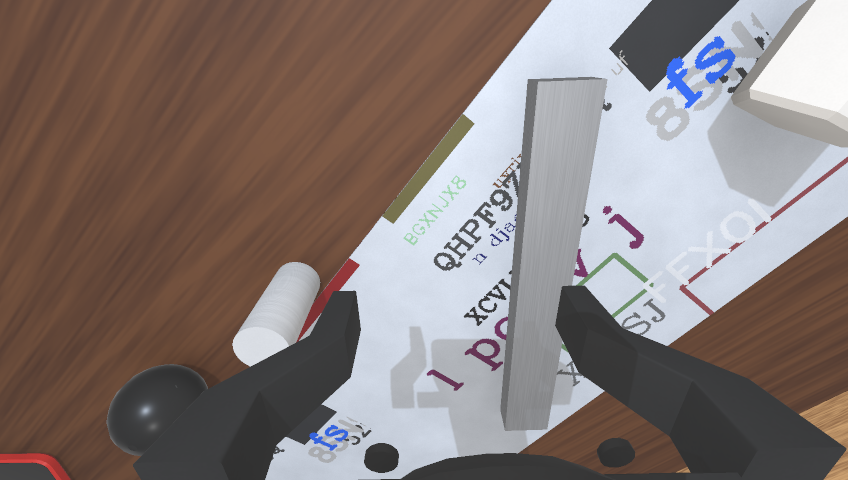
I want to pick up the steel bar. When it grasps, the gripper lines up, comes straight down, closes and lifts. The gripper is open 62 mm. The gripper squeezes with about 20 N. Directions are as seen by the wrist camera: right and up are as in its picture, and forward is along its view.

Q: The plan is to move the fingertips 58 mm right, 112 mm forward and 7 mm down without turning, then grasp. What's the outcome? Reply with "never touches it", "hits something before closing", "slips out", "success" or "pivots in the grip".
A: success

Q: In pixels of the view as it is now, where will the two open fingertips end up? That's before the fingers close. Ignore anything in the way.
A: (485, 287) and (587, 284)

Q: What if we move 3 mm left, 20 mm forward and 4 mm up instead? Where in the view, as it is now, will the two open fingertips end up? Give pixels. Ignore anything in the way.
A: (360, 289) and (531, 285)

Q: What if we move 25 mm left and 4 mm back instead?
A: (273, 313) and (479, 308)

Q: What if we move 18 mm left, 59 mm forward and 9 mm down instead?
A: (343, 305) and (474, 302)

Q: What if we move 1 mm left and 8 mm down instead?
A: (356, 336) and (556, 331)
